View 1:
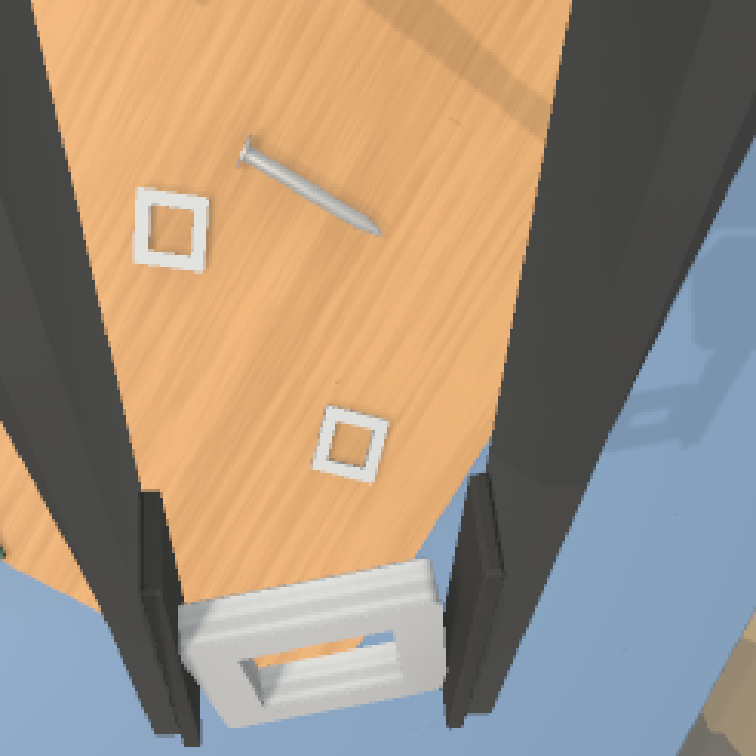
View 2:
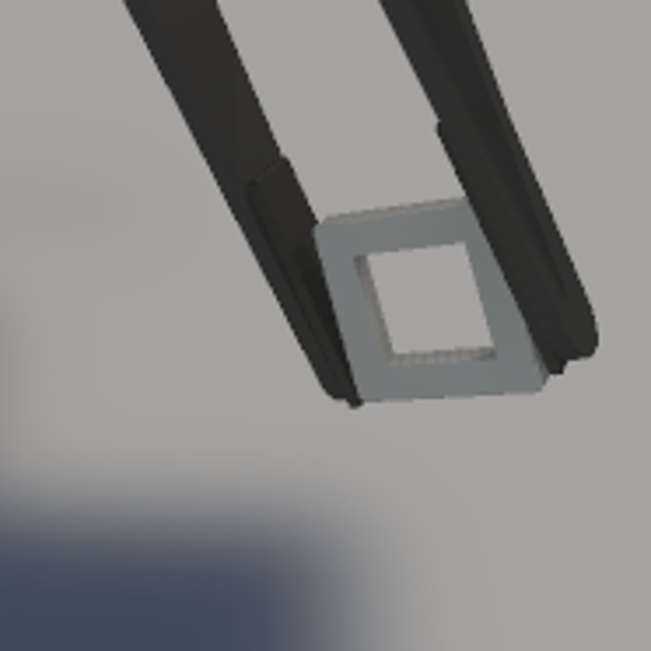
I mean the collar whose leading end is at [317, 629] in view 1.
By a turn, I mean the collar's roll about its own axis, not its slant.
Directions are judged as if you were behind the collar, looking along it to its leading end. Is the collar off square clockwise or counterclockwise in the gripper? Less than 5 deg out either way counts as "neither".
counterclockwise

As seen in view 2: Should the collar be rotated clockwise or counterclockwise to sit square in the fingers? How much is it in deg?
counterclockwise, 8 deg

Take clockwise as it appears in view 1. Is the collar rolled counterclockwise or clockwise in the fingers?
counterclockwise
